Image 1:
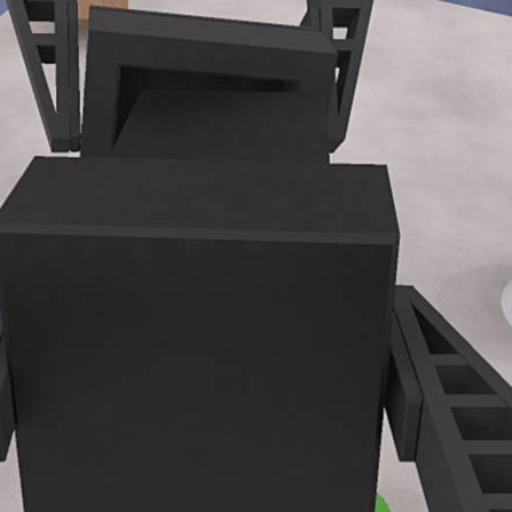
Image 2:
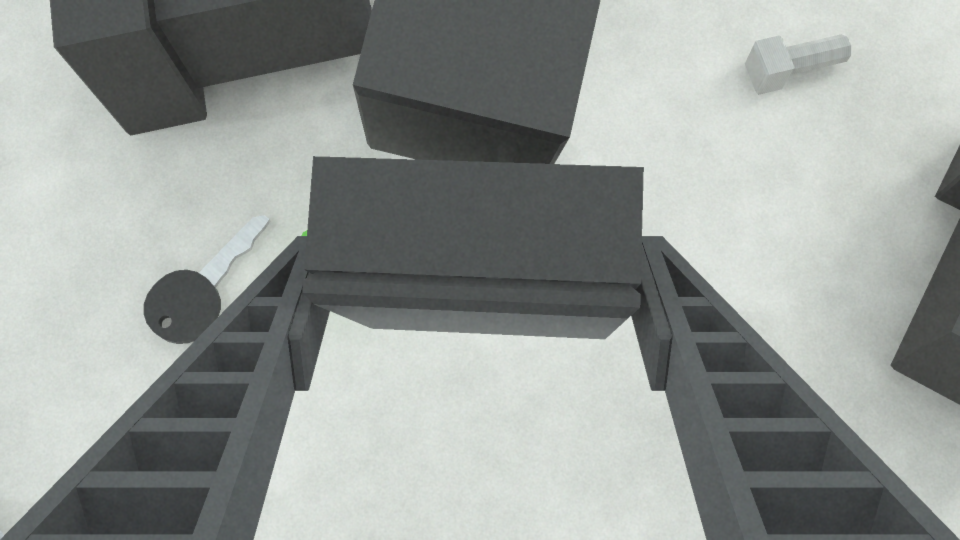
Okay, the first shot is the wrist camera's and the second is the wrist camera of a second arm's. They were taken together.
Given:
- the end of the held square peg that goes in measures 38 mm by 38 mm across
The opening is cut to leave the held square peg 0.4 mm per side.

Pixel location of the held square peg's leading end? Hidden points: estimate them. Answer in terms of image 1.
(232, 176)
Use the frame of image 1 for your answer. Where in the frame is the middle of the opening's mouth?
(200, 160)
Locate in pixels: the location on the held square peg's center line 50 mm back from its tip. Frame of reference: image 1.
(215, 280)
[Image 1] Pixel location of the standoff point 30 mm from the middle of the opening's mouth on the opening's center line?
(213, 215)
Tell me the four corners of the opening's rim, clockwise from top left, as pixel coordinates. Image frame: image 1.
(120, 67), (299, 83), (272, 245), (107, 233)
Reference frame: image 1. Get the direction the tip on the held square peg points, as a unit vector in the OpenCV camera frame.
[0.09, -0.48, 0.88]
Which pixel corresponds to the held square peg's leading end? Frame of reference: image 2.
(456, 146)
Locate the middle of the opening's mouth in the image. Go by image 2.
(485, 198)
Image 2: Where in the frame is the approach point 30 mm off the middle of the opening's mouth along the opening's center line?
(493, 46)
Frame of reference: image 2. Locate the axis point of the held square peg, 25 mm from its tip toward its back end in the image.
(485, 24)
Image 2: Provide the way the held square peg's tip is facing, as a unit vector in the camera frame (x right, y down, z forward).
[-0.22, 0.97, -0.13]
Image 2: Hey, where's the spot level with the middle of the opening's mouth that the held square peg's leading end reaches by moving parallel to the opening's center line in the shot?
(453, 196)
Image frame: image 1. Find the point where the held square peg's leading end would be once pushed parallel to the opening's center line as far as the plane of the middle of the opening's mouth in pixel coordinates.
(228, 159)
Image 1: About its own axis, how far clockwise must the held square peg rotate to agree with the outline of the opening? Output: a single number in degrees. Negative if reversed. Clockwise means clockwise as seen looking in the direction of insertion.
7
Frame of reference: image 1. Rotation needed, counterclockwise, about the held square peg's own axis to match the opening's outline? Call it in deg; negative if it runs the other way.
-7
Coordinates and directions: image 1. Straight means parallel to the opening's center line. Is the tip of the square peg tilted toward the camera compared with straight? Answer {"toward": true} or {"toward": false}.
{"toward": false}
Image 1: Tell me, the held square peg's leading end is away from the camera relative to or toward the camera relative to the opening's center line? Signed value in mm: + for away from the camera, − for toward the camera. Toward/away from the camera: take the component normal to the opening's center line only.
2
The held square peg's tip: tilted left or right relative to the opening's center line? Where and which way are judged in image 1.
Right
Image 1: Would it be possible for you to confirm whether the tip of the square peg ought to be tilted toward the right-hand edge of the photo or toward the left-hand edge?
It ought to be tilted toward the left-hand edge.
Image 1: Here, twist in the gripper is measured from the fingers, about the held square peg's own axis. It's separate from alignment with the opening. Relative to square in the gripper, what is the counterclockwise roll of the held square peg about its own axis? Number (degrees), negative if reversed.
0
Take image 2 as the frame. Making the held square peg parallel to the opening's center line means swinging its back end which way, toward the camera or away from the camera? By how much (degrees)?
0°
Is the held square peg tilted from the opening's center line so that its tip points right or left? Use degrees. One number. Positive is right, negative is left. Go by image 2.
-10
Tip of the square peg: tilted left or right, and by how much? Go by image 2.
Left by 10°
